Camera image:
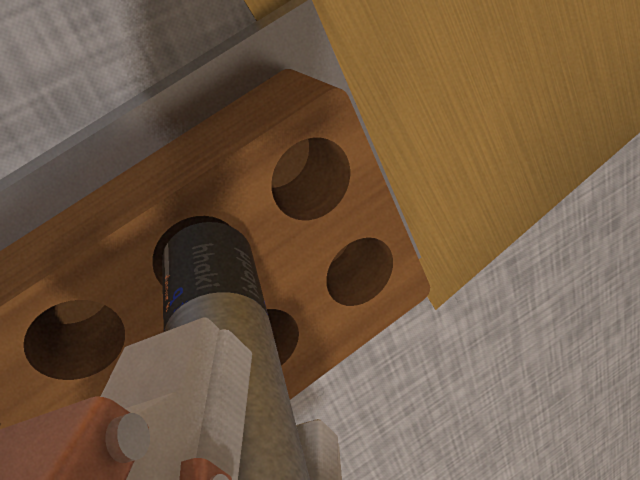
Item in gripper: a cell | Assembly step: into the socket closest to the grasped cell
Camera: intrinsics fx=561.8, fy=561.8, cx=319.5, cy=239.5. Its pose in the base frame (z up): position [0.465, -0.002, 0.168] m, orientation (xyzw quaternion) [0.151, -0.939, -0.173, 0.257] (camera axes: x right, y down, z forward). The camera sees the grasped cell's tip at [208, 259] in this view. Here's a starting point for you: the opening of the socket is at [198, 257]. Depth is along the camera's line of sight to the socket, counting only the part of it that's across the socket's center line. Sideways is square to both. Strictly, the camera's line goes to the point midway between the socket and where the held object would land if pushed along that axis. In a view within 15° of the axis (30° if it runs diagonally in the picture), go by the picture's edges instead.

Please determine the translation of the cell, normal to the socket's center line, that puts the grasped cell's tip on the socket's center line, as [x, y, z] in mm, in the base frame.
[-1.4, 3.8, 0.0]

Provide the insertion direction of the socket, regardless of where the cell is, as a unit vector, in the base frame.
[0.00, 0.00, -1.00]

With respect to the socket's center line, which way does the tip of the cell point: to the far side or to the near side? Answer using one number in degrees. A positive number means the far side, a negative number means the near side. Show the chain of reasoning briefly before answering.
Tip at [208, 259]
20 mm back along its center line: [215, 313]
If it were straight, that would be at [233, 300]
The difference has a component of 2.7 px to the far side
At about 3.91 px/mm, that's 2.7 / 3.91 = 0.7 mm
Its rear end leans asin(0.7 / 20) = 2° that way, so its tip points to the near side
Answer: -2

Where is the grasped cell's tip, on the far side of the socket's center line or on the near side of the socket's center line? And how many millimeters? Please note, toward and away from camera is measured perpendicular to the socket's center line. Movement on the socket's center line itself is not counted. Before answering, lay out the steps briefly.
Tip at [208, 259], socket at [198, 257]
Gap along the axis ≈ 9.3 mm
Pushed straight in, it lands at [197, 243]
Its miss has a component of 12.6 px to the near side
Scale that way ≈ 3.48 px/mm
Offset = 12.6 / 3.48 = 3.6 mm
Answer: near side, 3.6 mm

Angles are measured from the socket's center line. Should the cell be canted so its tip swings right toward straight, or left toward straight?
Left

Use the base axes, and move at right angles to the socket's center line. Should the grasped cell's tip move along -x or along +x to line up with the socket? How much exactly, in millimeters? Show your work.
Move right ≈ -1.7 mm, along [-0.69, -0.72, 0.00]
Move to the far side ≈ 3.6 mm, along [-0.72, 0.69, 0.00]
x: -1.7 × -0.69 + 3.6 × -0.72 = -1.4 mm
Answer: -x, 1.4 mm
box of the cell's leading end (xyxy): [162, 221, 251, 294]
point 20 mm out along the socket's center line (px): [221, 295]
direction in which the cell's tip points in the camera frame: [-0.24, -0.53, 0.81]
